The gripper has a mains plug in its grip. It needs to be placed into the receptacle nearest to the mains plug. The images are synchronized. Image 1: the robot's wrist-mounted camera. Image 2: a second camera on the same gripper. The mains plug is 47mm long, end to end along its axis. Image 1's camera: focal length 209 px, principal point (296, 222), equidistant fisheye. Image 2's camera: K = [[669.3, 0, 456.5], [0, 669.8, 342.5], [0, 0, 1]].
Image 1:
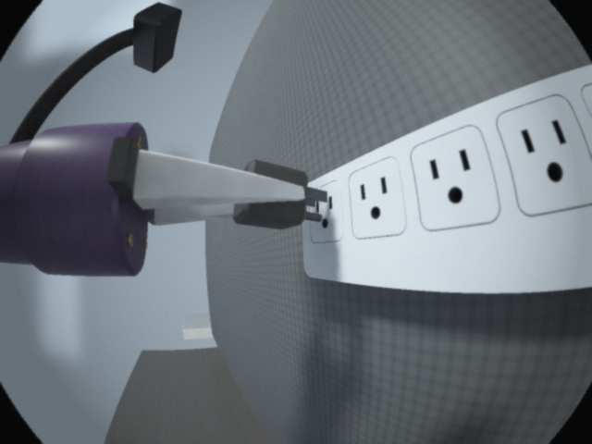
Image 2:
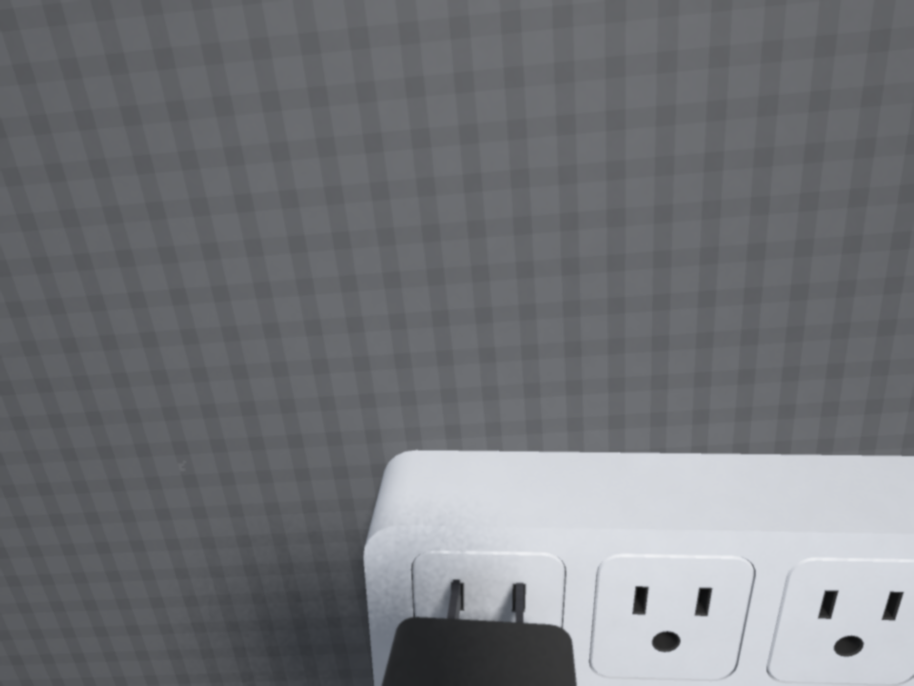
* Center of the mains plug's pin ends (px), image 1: (320, 208)
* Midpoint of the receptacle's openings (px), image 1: (324, 213)
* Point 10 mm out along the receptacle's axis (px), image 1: (310, 212)
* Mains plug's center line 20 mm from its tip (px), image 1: (289, 202)
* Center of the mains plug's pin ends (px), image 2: (488, 614)
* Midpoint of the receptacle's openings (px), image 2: (488, 616)
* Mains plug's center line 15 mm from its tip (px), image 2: (484, 669)
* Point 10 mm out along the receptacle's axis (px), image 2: (488, 655)
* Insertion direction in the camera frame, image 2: [0.04, -0.38, 0.92]
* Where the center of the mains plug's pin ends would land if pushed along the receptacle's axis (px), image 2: (488, 605)
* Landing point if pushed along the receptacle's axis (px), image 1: (324, 208)
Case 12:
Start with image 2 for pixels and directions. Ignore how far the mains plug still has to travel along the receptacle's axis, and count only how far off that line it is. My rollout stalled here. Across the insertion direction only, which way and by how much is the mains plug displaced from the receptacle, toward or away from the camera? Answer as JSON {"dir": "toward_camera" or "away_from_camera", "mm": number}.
{"dir": "toward_camera", "mm": 3}
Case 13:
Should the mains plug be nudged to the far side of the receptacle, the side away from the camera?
Yes
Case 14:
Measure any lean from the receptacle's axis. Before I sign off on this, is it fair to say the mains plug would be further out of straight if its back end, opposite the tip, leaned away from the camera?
No
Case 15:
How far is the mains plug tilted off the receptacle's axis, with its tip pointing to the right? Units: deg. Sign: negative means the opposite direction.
+3
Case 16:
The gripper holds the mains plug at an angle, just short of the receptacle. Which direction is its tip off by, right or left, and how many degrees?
Right, 3 degrees
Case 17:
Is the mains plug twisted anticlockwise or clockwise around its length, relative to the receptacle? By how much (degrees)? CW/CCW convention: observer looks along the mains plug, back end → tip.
0°
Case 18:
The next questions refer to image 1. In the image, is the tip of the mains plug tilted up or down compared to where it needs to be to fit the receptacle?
down
